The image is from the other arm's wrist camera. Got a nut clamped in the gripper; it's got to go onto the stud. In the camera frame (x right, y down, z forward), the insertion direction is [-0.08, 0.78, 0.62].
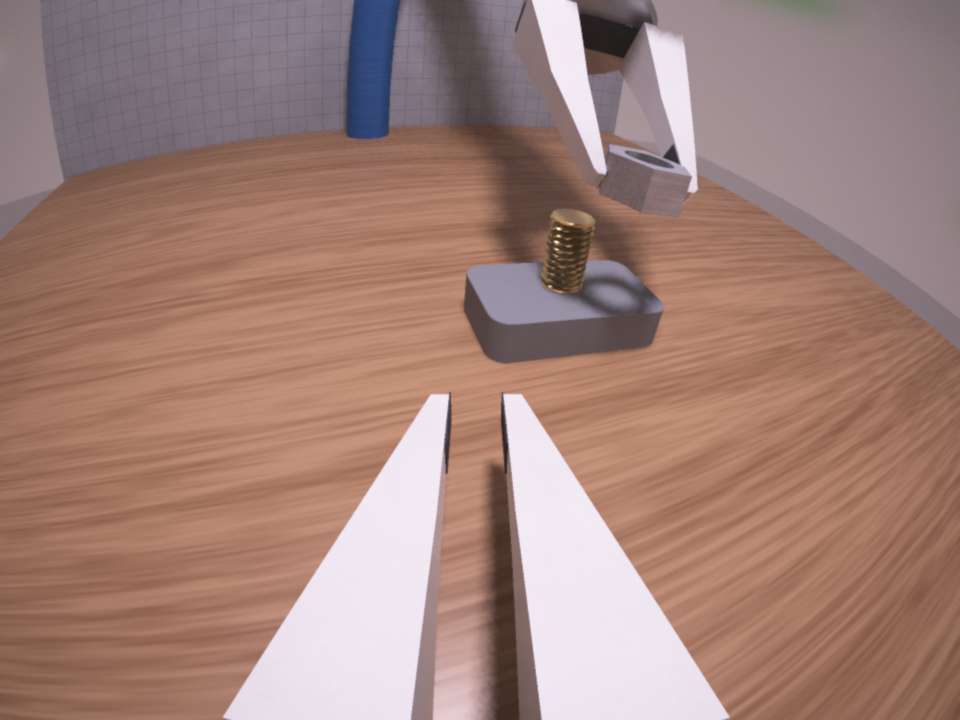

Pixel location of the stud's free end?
(573, 216)
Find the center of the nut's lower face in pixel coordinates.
(637, 199)
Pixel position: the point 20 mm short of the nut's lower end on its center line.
(649, 160)
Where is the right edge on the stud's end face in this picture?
(594, 221)
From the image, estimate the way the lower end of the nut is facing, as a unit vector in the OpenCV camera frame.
[-0.15, 0.79, 0.60]
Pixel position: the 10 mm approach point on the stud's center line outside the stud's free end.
(577, 198)
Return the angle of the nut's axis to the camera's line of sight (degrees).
76 degrees
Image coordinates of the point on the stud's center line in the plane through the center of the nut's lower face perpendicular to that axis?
(580, 179)
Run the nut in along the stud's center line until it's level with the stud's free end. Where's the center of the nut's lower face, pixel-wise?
(628, 237)
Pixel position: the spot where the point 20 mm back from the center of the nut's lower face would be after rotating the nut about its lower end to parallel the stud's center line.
(646, 159)
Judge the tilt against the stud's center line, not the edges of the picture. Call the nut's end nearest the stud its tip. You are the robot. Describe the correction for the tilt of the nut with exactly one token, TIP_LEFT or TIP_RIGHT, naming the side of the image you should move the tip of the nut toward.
TIP_RIGHT
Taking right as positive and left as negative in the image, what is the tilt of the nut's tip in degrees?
-3°
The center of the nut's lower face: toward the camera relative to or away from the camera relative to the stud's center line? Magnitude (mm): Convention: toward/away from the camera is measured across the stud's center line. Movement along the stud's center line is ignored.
toward, 12.2 mm
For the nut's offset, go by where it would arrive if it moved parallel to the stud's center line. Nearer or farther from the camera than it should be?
nearer
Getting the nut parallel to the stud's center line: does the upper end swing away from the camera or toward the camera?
toward
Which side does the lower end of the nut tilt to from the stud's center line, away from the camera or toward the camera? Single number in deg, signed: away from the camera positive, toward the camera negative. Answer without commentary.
-2
